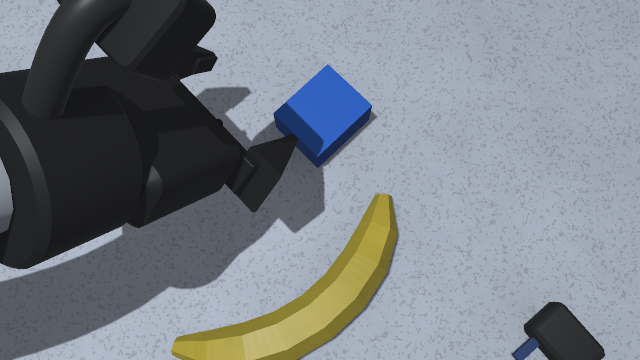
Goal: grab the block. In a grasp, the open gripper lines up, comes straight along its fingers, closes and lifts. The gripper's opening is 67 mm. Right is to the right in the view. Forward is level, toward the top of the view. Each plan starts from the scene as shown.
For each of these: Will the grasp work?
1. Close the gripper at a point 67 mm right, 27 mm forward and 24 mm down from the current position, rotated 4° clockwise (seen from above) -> No
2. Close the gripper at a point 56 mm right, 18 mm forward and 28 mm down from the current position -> No
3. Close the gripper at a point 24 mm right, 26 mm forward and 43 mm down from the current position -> No
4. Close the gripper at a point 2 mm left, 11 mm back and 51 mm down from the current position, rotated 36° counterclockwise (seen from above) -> No
